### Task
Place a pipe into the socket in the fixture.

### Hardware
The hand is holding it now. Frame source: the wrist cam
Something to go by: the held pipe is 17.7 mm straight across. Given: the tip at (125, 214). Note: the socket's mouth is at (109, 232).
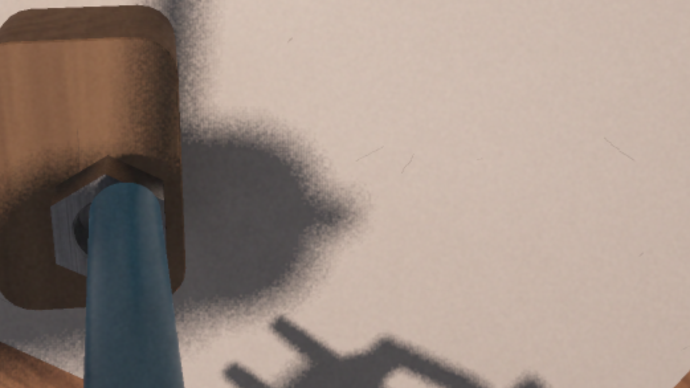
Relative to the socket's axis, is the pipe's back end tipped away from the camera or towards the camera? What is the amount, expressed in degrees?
Away, 1.4 degrees
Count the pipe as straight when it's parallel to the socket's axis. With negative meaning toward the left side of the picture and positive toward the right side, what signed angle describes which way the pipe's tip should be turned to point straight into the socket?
+3.8°
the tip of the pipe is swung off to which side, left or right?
left
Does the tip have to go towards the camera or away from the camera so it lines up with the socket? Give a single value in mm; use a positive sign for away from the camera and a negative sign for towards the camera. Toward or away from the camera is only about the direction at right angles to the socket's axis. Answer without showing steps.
12.2
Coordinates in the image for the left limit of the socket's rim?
(74, 229)
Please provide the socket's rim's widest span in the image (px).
71 px
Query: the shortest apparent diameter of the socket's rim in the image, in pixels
62 px
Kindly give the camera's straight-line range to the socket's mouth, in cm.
21.2 cm
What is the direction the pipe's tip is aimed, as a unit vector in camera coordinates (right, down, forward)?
[-0.14, -0.34, 0.93]
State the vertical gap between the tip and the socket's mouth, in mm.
11.5 mm
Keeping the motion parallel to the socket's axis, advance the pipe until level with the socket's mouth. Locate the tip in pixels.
(126, 192)
